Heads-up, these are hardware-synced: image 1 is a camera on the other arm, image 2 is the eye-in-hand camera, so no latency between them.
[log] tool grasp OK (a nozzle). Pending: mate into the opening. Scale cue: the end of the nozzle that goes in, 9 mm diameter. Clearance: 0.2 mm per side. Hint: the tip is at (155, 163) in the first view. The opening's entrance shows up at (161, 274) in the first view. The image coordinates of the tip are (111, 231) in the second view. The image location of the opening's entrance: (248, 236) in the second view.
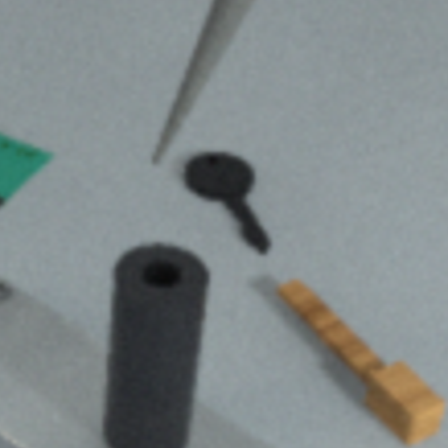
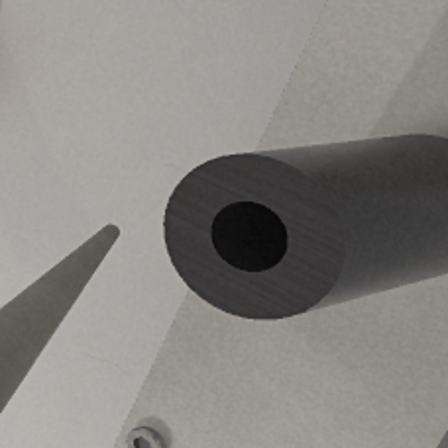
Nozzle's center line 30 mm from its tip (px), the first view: (210, 46)
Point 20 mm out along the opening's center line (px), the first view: (167, 206)
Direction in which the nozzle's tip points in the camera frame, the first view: [-0.38, 0.81, 0.45]
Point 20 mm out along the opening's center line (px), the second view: (165, 252)
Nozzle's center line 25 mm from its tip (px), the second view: (25, 324)
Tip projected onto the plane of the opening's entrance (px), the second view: (246, 209)
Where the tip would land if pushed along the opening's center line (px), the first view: (145, 271)
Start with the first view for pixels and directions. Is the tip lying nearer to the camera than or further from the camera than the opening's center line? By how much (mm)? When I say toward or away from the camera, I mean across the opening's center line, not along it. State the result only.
Further, 1 mm
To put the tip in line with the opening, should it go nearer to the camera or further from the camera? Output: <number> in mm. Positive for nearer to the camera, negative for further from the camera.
1
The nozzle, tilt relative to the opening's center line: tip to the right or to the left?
Left
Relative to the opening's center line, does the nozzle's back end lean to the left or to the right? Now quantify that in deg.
Right, 18°
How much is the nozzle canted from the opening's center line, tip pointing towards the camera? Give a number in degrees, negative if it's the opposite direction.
8
